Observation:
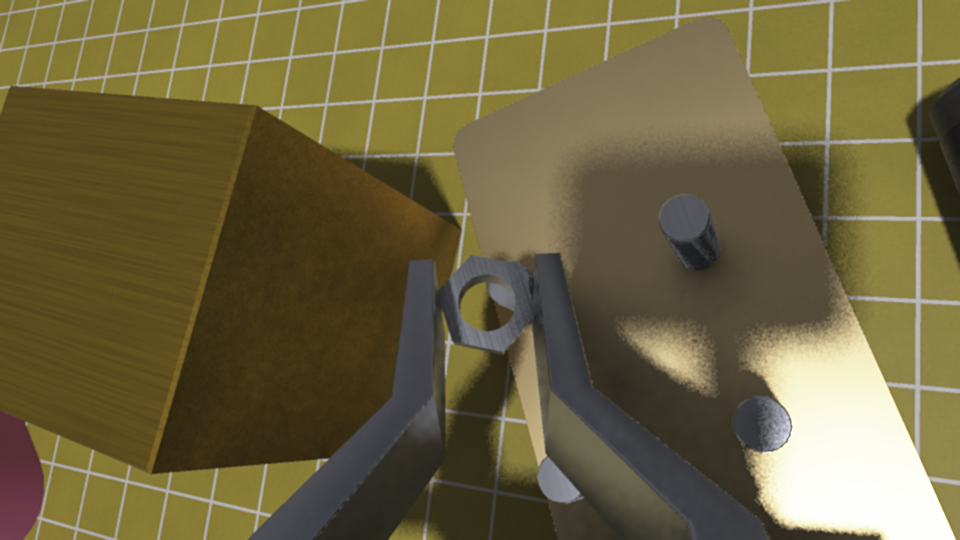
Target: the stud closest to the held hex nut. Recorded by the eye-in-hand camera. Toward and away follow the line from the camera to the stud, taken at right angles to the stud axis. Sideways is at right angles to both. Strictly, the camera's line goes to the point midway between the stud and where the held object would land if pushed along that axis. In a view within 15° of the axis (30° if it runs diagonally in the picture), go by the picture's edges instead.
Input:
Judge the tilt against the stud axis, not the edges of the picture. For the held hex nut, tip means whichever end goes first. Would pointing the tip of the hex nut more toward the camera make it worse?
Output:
No
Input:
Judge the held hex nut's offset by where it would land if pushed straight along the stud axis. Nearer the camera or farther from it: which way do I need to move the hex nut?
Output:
Farther from it.
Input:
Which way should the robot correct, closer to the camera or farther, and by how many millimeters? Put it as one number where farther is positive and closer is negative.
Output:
+3.5 mm
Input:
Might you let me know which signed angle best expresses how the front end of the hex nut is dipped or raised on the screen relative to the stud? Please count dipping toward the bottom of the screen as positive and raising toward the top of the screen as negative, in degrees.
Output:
+8°
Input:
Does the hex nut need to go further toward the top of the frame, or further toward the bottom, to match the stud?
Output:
Further toward the top
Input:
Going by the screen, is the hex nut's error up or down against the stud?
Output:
The error is down on the screen.
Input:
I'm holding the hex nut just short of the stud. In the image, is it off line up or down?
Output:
down
